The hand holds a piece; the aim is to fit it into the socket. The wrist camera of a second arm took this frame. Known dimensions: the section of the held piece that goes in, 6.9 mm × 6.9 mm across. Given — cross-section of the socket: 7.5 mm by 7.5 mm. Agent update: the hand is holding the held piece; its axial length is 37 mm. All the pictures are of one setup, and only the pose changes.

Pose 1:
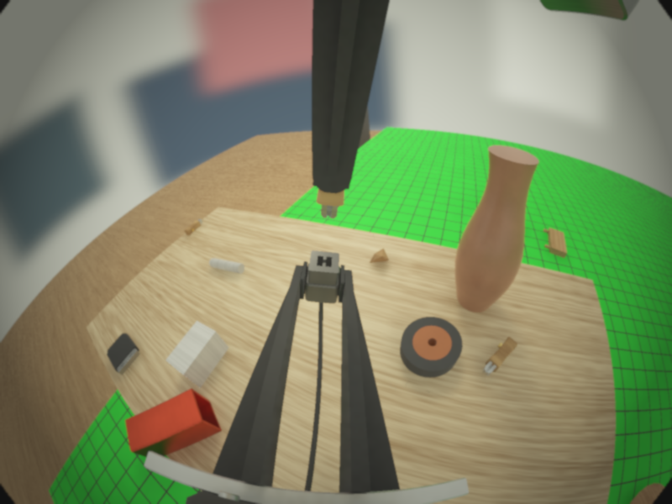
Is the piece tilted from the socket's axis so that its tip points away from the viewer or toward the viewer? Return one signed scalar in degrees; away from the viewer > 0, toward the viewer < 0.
0
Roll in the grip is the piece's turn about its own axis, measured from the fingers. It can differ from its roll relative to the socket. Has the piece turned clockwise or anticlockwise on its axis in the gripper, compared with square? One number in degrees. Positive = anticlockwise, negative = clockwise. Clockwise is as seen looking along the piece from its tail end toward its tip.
0
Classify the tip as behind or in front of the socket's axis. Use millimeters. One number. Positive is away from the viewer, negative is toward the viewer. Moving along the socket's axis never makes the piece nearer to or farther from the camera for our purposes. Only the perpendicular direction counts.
0

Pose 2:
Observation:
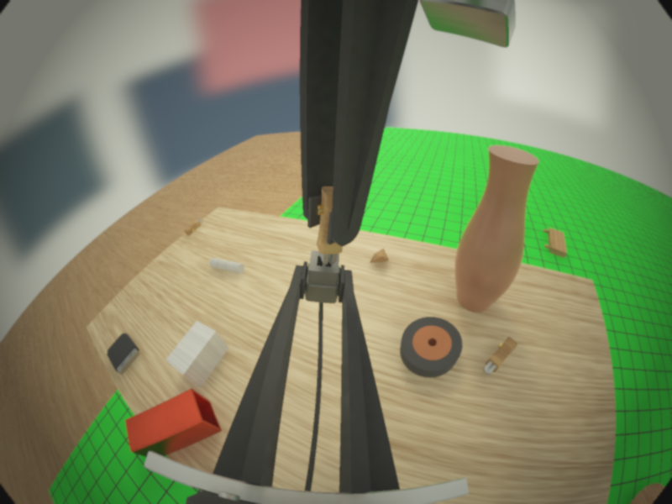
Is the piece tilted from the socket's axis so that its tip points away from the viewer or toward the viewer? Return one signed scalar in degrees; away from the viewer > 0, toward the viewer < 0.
-8
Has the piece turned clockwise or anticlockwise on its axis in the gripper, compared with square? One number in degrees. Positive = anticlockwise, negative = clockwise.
-26
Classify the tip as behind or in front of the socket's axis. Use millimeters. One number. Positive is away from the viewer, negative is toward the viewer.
-2
